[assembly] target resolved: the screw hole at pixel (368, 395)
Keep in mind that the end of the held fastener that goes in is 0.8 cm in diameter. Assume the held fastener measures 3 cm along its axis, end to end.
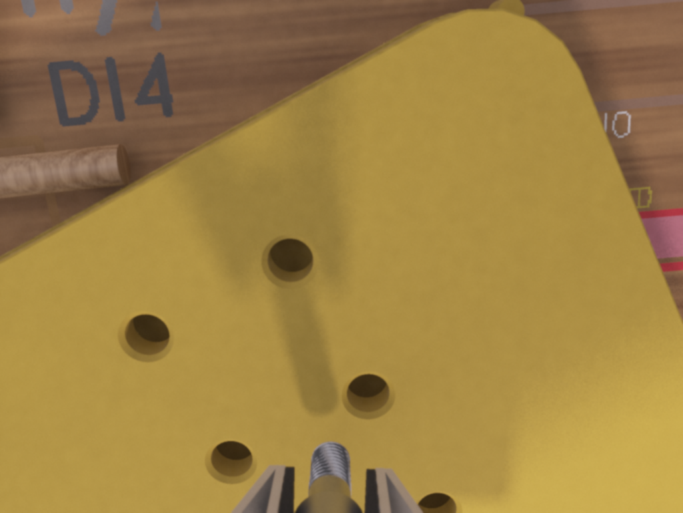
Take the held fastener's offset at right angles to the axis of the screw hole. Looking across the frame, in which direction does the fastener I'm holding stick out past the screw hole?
To the left.
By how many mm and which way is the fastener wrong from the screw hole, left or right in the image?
8.4 mm left
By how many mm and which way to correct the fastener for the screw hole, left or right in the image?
8.4 mm right
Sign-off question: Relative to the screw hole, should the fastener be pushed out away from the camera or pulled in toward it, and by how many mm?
In toward the camera, 10.0 mm
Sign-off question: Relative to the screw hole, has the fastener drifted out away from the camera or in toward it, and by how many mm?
Out away from the camera, 10.0 mm
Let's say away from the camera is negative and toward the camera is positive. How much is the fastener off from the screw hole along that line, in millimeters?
-10.0 mm
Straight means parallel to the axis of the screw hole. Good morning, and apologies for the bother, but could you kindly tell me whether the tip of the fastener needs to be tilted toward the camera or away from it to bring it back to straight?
Toward
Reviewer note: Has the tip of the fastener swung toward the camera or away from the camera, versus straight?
The tip has swung 6° away from the camera.
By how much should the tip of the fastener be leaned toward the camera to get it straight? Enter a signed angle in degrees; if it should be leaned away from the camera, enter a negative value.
6°
